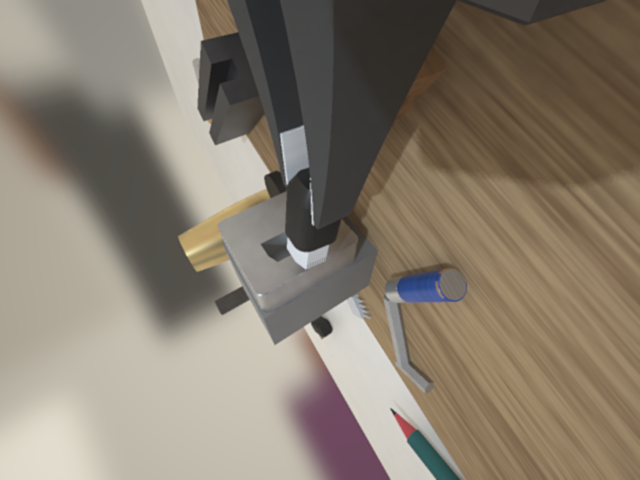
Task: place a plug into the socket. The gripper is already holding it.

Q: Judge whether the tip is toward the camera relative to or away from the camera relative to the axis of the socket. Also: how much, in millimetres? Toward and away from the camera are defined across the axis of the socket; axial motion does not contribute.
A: toward, 13.7 mm
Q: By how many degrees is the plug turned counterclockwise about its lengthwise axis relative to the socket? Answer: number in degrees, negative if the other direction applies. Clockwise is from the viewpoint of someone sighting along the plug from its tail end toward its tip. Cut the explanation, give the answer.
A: -2
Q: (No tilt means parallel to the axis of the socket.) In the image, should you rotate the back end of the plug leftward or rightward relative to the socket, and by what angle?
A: Leftward, 8°
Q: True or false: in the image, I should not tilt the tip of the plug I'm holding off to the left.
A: True
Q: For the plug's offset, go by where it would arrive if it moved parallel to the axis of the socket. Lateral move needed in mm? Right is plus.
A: -13.7 mm
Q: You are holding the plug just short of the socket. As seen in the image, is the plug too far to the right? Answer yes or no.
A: Yes
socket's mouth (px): (279, 247)
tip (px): (308, 254)
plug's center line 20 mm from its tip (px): (312, 227)
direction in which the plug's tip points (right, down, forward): [-0.12, 0.65, 0.75]
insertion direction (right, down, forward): [0.00, 0.60, 0.80]
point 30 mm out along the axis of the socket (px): (272, 210)
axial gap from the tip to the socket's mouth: 10.4 mm
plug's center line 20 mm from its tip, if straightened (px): (306, 229)
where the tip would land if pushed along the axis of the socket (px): (308, 264)
